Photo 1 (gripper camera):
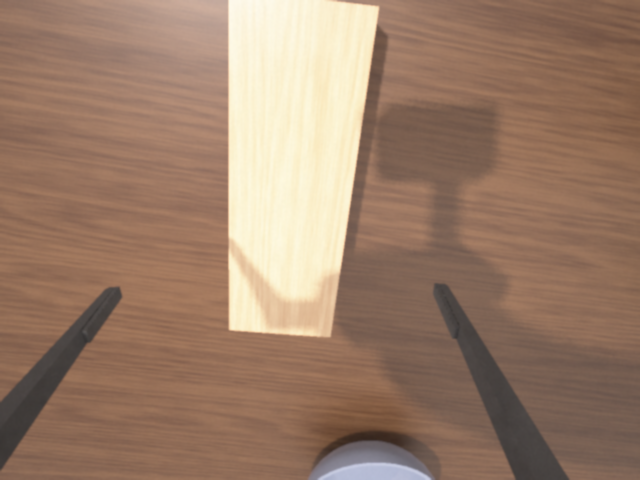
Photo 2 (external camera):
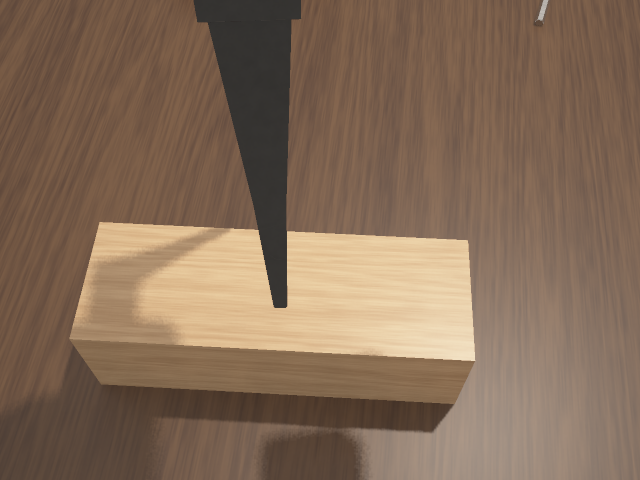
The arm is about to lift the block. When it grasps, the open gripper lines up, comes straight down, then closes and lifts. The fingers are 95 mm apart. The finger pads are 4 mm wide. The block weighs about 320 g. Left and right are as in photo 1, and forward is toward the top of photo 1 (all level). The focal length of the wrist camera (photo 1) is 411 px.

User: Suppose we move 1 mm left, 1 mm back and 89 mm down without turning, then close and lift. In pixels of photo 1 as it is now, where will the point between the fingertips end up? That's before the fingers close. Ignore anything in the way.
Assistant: (289, 188)

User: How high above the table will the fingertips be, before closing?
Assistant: 47 mm

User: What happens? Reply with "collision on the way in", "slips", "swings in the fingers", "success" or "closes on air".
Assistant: success
